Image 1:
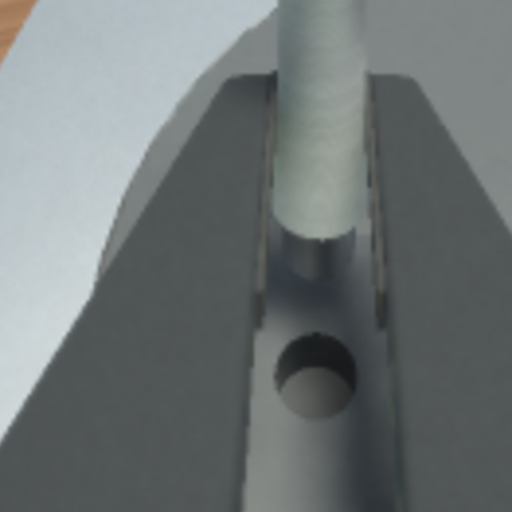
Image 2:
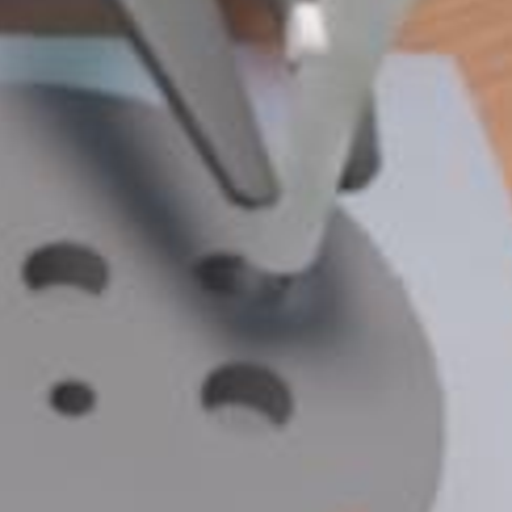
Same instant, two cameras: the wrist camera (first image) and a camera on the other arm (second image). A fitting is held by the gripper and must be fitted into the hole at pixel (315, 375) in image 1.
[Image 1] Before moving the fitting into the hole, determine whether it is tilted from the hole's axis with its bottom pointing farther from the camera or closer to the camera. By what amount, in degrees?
Closer, 9 degrees
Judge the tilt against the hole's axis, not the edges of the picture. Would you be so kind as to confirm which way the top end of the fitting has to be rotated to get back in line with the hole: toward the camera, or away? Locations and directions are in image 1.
Toward
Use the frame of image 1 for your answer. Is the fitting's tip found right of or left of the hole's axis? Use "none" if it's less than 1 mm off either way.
none
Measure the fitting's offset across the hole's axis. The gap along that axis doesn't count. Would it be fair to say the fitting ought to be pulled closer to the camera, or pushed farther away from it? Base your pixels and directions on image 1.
pulled
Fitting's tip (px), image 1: (318, 249)
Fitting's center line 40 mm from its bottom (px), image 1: (321, 13)
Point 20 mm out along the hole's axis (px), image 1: (315, 300)
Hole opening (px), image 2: (226, 274)
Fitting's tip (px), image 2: (261, 281)
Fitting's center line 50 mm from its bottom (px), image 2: (348, 42)
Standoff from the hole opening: 9.4 mm
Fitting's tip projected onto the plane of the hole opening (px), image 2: (252, 323)
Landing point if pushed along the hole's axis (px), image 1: (318, 285)
